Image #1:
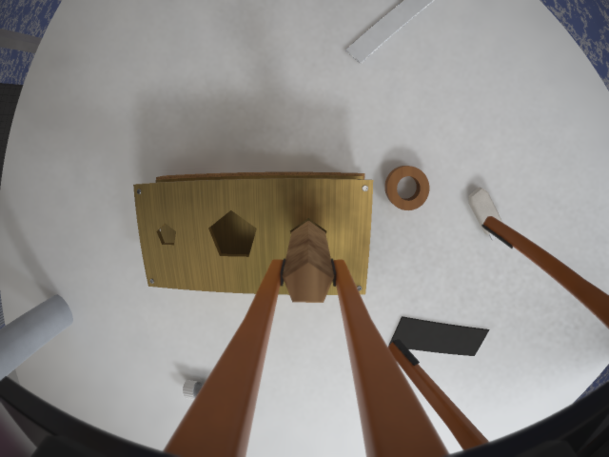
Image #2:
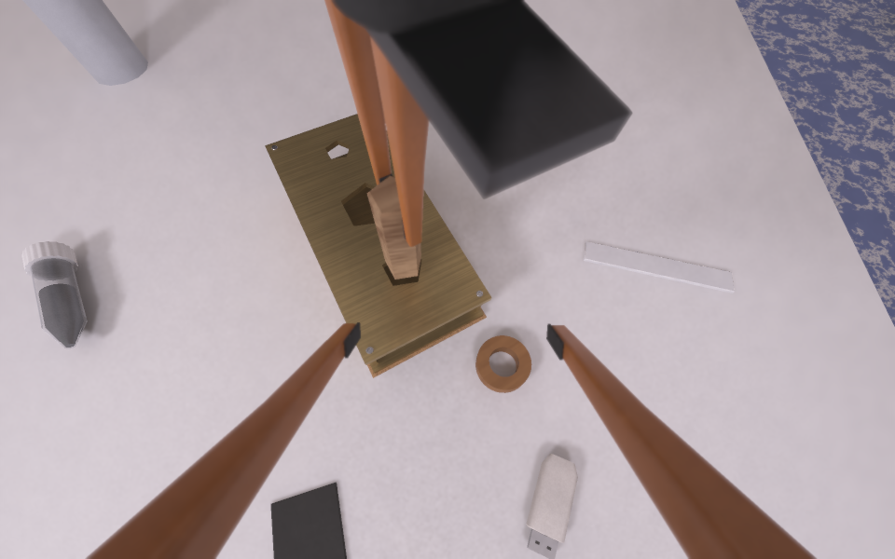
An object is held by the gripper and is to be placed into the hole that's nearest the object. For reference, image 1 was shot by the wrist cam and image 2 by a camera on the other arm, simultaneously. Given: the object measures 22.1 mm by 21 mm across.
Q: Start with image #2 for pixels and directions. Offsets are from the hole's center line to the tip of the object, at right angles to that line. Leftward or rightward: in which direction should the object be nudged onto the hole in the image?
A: Leftward
